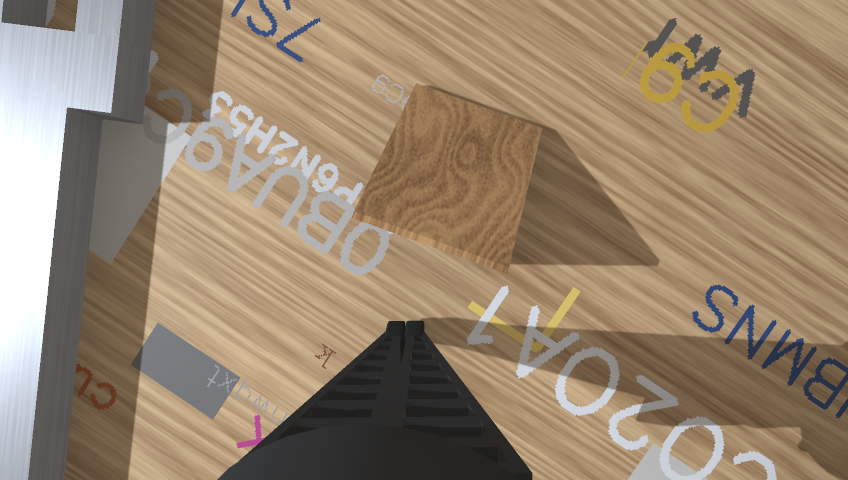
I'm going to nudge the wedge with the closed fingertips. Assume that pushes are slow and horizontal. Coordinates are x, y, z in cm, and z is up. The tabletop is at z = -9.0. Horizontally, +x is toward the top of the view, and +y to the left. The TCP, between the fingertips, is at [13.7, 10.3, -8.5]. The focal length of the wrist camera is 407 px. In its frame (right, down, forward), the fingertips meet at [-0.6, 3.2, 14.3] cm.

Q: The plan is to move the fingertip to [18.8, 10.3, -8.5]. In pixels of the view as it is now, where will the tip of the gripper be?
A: [405, 187]

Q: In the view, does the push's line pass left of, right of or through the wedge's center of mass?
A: Left of it

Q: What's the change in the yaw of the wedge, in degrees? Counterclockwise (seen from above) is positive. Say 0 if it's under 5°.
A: -22

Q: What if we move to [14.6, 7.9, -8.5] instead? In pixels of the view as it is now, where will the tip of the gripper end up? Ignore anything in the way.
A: [474, 308]
